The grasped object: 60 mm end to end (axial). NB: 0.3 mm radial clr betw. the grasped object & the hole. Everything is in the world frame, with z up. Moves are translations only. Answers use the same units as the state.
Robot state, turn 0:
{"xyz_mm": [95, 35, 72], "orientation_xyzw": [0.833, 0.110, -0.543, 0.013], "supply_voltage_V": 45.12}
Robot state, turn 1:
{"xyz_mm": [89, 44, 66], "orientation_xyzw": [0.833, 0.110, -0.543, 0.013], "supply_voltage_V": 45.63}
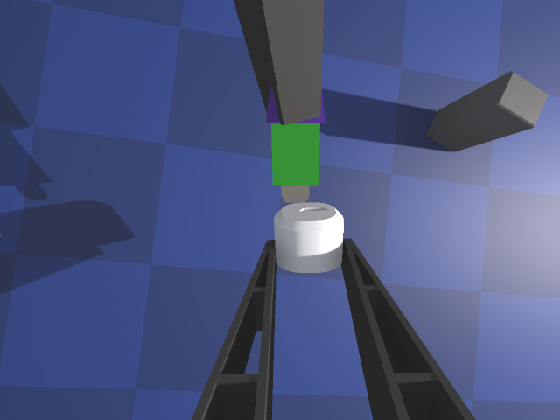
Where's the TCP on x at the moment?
89

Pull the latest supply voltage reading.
45.63 V
